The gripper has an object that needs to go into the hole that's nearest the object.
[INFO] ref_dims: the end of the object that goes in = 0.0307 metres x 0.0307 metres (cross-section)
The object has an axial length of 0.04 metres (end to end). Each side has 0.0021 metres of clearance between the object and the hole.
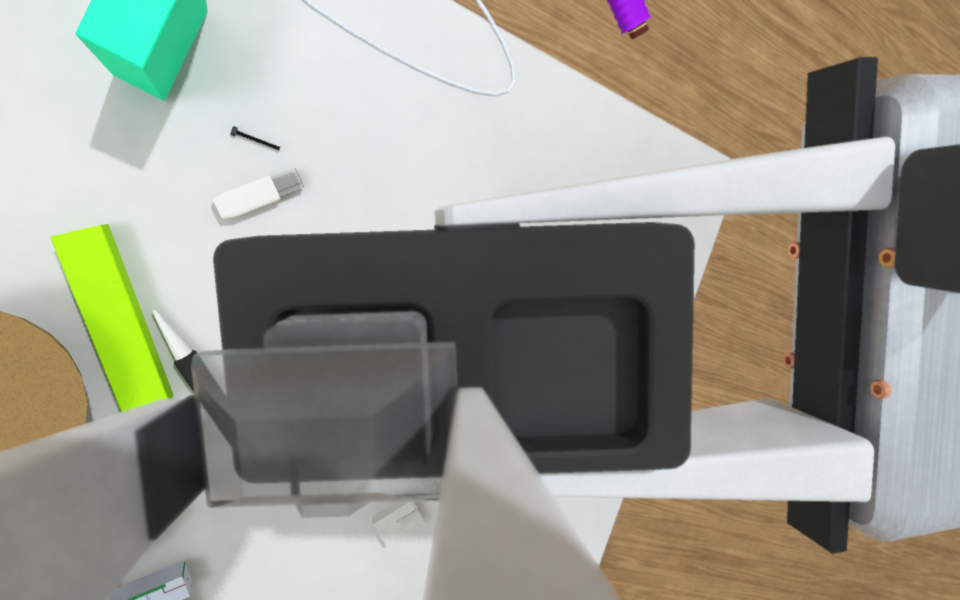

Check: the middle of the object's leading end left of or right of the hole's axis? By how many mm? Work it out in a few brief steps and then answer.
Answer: Leading end at [359, 381], hole at [354, 385]
Gap along the axis ≈ 1.7 mm
Pushed straight in, it lands at [361, 378]
Its miss has a component of 7.0 px right
Scale that way ≈ 4.5 px/mm
Offset = 7.0 / 4.5 = 1.6 mm
Final answer: 1.6 mm right

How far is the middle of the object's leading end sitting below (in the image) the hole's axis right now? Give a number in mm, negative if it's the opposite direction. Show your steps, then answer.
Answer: Leading end at [359, 381], hole at [354, 385]
Gap along the axis ≈ 1.7 mm
Pushed straight in, it lands at [361, 378]
Its miss has a component of 6.4 px up in the image
Scale that way ≈ 4.35 px/mm
Offset = 6.4 / 4.35 = 1.5 mm
Final answer: -1.5

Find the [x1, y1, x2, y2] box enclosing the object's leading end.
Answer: [287, 313, 429, 446]

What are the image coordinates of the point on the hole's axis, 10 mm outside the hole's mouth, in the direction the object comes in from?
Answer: [344, 399]

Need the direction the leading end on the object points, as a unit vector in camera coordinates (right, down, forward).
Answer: [0.00, -0.15, 0.99]

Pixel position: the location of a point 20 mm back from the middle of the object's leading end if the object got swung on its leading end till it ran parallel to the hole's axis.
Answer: [338, 411]
